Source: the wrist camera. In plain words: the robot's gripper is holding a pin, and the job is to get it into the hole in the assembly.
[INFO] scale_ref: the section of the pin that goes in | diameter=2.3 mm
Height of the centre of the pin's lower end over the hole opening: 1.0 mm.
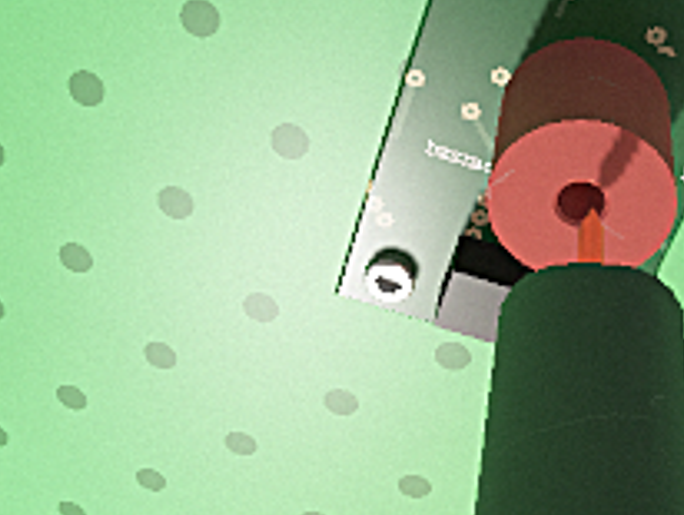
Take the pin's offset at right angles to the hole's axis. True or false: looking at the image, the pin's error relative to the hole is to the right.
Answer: True

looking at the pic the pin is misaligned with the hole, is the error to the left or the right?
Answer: to the right

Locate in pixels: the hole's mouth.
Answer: (581, 203)

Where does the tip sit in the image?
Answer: (591, 209)

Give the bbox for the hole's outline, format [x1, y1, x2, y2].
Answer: [557, 183, 605, 223]

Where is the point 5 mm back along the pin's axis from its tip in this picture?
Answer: (591, 240)

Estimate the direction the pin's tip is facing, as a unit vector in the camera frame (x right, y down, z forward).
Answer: [0.00, -0.54, 0.84]

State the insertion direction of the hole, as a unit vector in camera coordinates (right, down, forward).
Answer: [0.00, -0.54, 0.84]

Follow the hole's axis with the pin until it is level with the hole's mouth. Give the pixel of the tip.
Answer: (592, 203)

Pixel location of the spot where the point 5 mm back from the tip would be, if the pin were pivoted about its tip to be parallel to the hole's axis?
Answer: (591, 240)

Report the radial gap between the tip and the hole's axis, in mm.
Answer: 1
